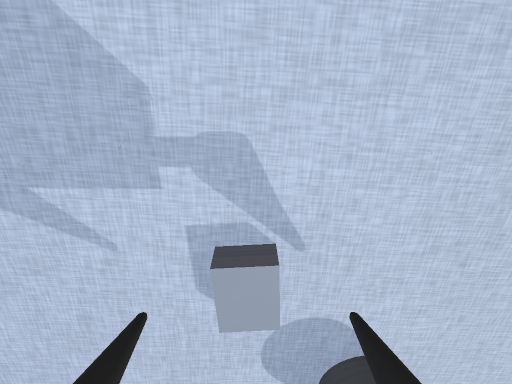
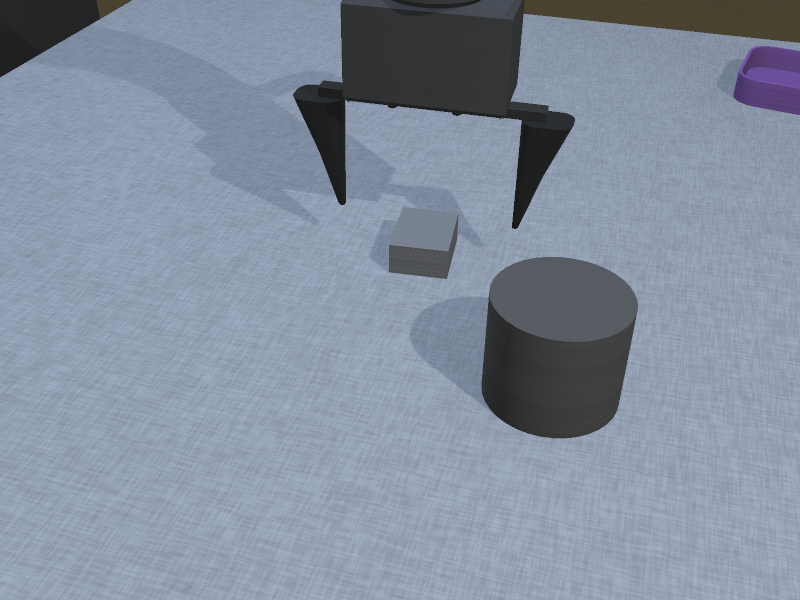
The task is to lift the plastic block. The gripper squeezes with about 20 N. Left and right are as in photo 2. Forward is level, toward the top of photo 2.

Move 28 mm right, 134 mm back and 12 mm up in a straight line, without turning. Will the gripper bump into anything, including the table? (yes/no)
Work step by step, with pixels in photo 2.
Path of the gripper's tip: [427, 214] to [497, 343]
Height above the table: 28 mm to 39 mm
After 72 mm, a finger hits the cylinder at [571, 258].
Answer: yes
